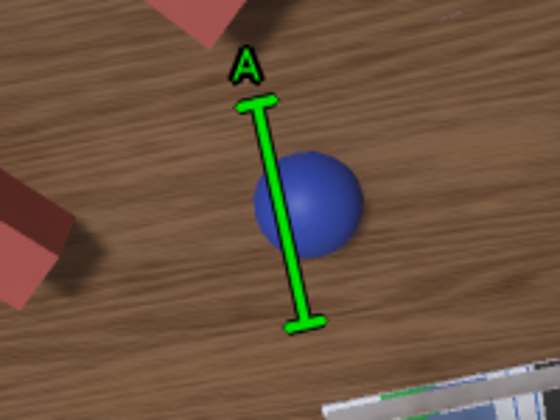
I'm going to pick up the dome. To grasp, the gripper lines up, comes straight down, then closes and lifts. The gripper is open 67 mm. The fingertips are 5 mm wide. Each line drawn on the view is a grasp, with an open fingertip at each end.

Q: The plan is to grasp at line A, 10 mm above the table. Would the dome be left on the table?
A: Yes.
